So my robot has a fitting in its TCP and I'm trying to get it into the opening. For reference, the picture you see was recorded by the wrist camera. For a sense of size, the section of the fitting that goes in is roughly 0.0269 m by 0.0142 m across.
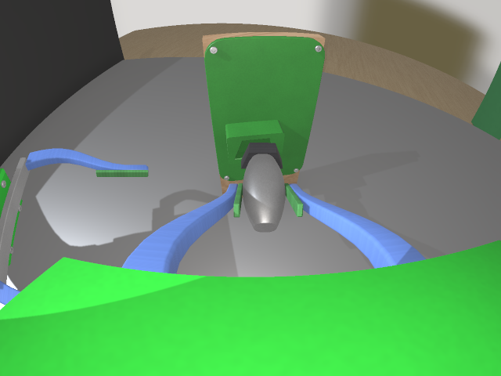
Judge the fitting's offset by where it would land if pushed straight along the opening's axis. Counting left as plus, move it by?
3 mm
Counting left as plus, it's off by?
-3 mm
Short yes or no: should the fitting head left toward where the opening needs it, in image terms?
Yes
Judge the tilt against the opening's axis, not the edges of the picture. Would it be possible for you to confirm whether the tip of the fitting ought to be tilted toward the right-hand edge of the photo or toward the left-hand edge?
It ought to be tilted toward the left-hand edge.
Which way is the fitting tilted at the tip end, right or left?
Right
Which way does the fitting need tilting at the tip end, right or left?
Left
